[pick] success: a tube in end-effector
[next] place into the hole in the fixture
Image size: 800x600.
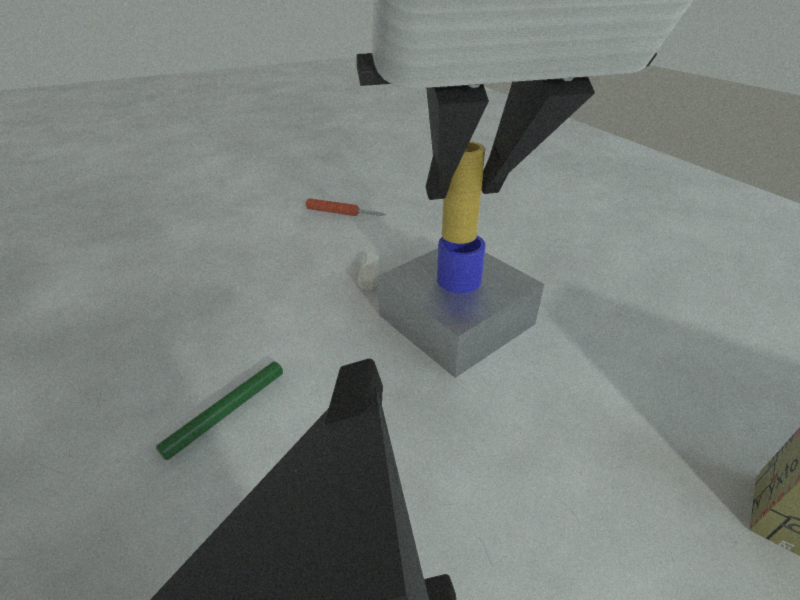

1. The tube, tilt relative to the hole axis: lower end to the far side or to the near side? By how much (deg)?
0.0°
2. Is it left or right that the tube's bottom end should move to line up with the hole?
right
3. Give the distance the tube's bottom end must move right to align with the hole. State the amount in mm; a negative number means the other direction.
2
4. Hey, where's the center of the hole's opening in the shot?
(461, 242)
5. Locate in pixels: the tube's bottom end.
(459, 234)
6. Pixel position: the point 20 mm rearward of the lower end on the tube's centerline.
(461, 201)
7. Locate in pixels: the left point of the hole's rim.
(443, 241)
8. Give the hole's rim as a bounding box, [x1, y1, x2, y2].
[443, 233, 480, 252]
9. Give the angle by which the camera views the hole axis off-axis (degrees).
59.7
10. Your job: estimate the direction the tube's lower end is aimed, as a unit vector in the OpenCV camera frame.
[0.02, 0.79, 0.61]
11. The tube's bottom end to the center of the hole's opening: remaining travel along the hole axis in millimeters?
7 mm
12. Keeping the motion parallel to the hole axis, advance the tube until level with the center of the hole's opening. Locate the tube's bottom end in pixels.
(458, 245)
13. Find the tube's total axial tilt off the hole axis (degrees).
0.0
